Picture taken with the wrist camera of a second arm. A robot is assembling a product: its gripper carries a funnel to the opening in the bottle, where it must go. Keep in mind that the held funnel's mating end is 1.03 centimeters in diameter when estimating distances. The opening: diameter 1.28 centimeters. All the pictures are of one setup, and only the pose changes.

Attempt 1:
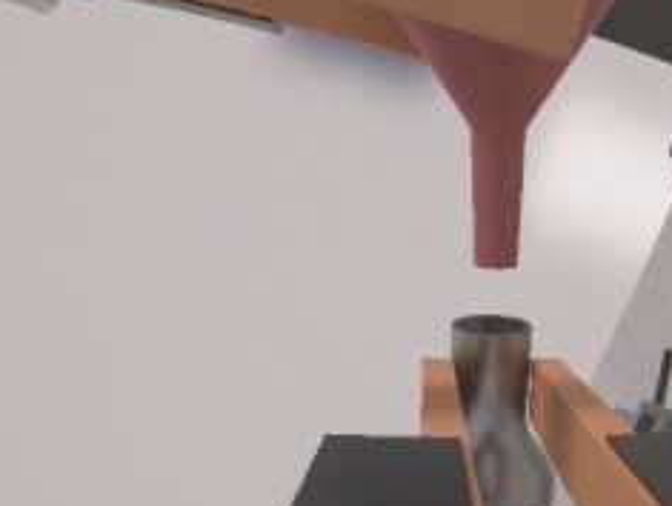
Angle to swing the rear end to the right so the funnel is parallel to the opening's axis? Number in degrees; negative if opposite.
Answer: 1
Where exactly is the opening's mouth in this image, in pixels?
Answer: [491, 324]
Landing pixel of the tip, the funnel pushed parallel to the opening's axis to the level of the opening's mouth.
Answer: [493, 326]

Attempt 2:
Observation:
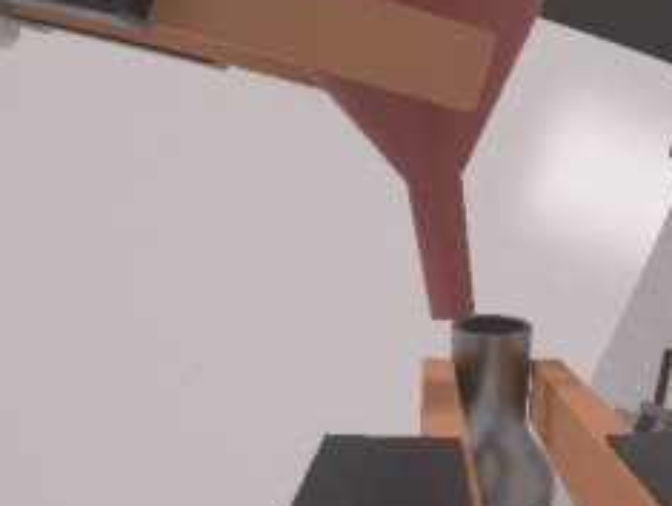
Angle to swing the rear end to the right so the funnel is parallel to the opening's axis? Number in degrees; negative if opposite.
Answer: 9
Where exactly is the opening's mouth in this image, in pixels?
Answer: [491, 324]
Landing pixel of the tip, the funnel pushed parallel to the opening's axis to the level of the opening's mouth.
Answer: [452, 329]

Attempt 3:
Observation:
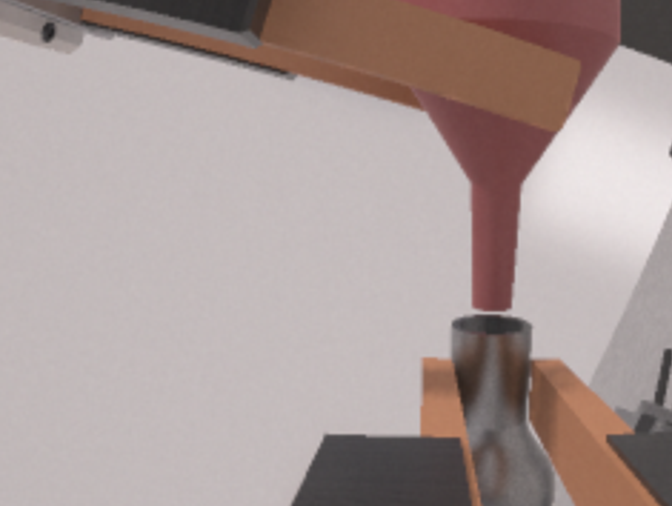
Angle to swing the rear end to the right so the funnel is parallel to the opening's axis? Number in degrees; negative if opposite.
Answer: 0
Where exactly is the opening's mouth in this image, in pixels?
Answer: [491, 324]
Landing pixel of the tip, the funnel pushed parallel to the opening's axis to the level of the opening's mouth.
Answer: [491, 312]

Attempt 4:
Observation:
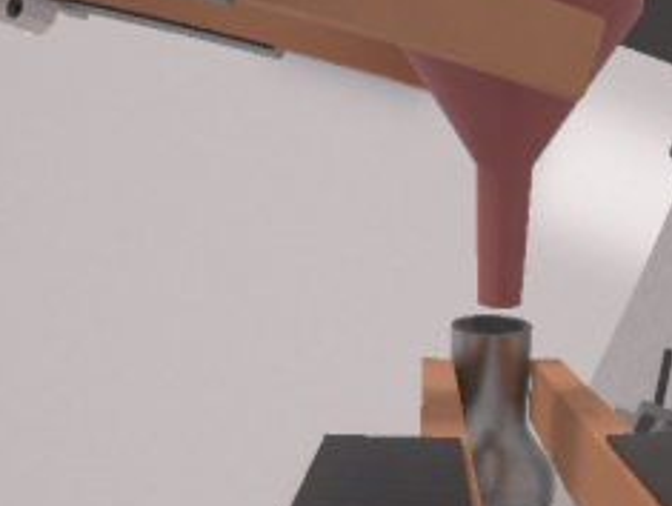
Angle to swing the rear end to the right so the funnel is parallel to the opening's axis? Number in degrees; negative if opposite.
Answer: 0
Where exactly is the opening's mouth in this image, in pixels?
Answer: [491, 324]
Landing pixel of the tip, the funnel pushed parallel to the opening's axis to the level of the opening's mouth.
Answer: [498, 329]
